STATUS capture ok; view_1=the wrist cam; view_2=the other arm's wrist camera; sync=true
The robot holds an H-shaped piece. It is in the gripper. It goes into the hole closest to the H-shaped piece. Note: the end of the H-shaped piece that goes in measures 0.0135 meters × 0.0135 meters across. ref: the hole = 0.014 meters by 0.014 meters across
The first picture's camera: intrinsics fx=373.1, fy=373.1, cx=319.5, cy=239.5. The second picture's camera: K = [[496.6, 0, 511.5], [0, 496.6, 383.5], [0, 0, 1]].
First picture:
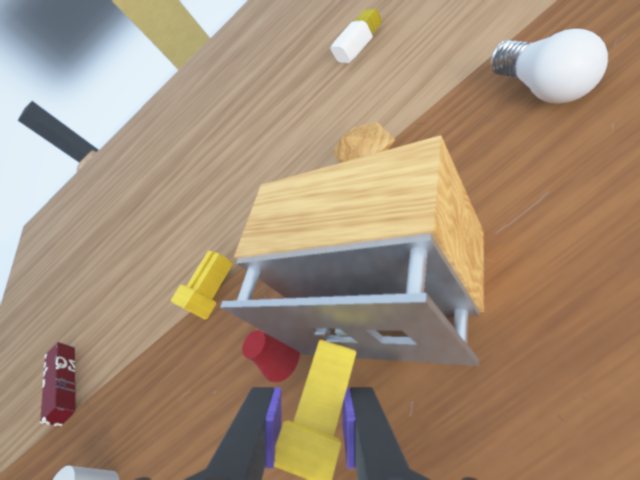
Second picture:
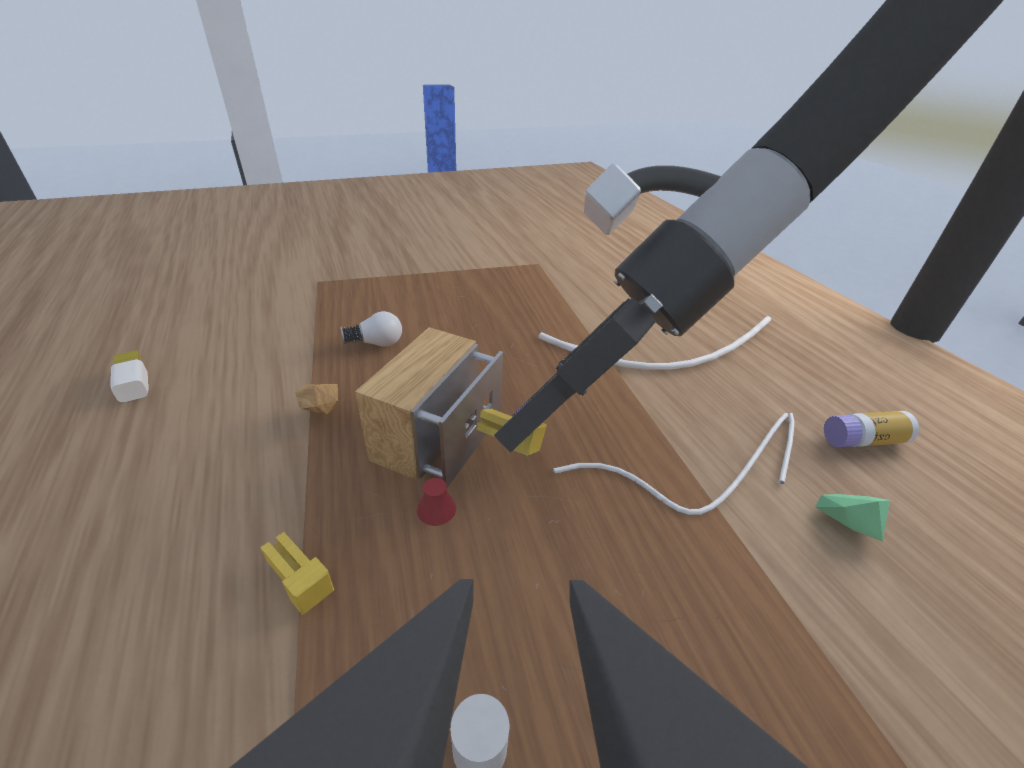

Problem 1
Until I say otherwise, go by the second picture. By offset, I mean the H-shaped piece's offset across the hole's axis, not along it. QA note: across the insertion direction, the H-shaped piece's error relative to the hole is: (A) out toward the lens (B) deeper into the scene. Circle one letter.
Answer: B

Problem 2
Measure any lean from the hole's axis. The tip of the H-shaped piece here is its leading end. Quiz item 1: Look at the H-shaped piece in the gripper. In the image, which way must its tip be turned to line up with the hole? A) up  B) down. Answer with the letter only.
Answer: B

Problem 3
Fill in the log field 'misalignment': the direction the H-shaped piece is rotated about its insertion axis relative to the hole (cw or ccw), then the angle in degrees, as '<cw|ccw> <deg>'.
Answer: cw 32

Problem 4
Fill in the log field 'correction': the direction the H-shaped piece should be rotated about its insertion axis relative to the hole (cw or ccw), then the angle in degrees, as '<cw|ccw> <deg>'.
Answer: ccw 32

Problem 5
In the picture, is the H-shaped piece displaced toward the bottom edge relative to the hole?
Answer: No

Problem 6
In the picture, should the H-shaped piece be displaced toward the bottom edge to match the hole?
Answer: Yes

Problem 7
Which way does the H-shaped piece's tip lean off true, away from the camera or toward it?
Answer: Away

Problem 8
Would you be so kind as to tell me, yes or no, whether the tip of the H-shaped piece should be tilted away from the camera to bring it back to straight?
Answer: No

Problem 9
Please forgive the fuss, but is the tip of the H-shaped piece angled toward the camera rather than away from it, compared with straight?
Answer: No
